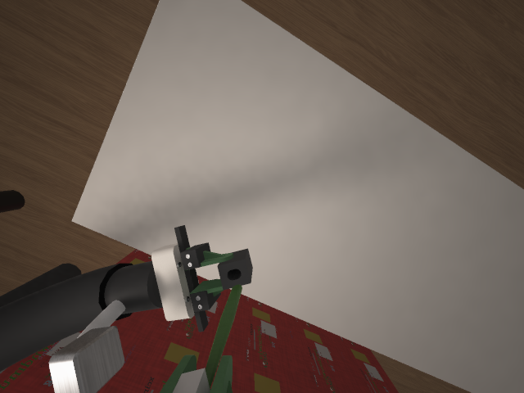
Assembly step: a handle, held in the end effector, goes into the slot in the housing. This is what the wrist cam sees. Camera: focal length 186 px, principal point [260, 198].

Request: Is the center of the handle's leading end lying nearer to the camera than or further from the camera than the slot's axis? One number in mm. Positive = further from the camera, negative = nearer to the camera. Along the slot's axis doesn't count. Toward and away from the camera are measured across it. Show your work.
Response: Leading end at [237, 286], slot at [234, 274]
Gap along the axis ≈ 10.8 mm
Pushed straight in, it lands at [239, 281]
Its miss has a component of 4.4 px further from the camera
Scale that way ≈ 1.14 px/mm
Offset = 4.4 / 1.14 = 3.9 mm
Answer: 3.9

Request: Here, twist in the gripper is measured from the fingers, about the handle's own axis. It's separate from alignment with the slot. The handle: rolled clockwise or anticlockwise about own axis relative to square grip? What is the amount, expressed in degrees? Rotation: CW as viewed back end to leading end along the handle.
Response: Anticlockwise, 14 deg

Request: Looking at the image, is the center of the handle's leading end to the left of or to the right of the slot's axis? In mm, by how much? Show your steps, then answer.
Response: Leading end at [237, 286], slot at [234, 274]
Gap along the axis ≈ 10.8 mm
Pushed straight in, it lands at [239, 281]
Its miss has a component of 7.0 px to the right
Scale that way ≈ 1.13 px/mm
Offset = 7.0 / 1.13 = 6.2 mm
Answer: Right, 6.2 mm
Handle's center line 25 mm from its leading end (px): [232, 302]
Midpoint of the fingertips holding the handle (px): [210, 365]
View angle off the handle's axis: 25 deg
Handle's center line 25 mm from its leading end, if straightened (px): [233, 302]
